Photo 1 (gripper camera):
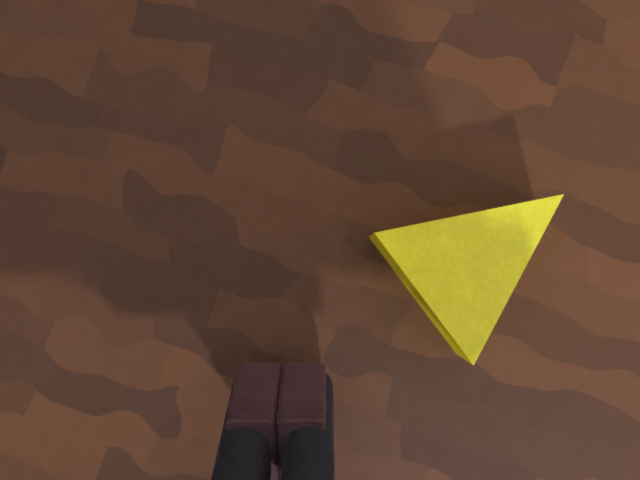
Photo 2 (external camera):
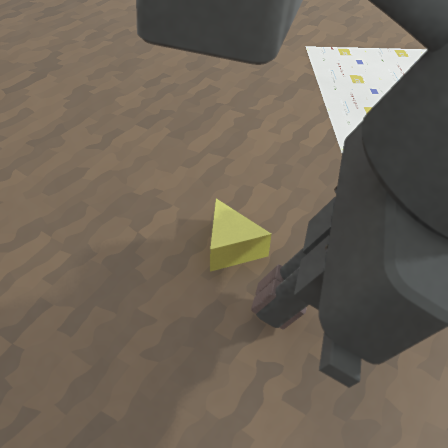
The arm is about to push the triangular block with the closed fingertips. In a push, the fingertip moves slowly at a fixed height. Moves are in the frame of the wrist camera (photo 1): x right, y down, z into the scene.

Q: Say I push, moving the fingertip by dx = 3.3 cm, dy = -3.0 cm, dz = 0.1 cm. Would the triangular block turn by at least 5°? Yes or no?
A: Yes
